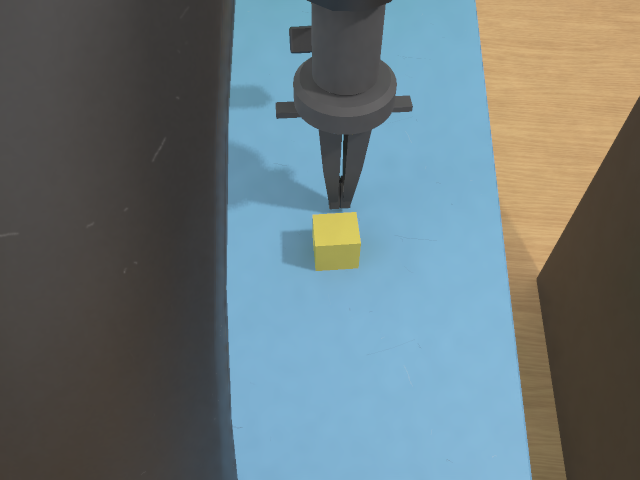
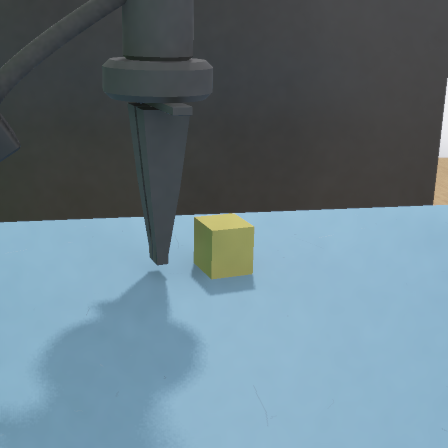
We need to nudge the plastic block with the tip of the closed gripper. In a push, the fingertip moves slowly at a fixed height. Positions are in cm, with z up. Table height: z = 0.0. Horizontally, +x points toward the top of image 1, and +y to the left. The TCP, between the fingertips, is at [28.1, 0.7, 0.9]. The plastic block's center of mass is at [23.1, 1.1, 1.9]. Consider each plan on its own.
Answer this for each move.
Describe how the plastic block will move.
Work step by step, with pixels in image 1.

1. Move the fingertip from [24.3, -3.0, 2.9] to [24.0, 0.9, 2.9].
Center of mass: [335, 241]
Path: [382, 224] to [338, 226]
Looking along the push, its line passes 0.9 cm right of the center of mass.
Pushing on the right turns it counterclockwise.
Answer: It slides, and turns counterclockwise by about 20° (seen from above).

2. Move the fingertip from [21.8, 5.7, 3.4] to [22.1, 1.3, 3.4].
Center of mass: [335, 241]
Path: [282, 243] to [334, 240]
Looking along the push, its line passes 0.9 cm right of the center of mass.
Pushing on the right turns it counterclockwise.
Answer: It slides, and turns counterclockwise by about 25° (seen from above).
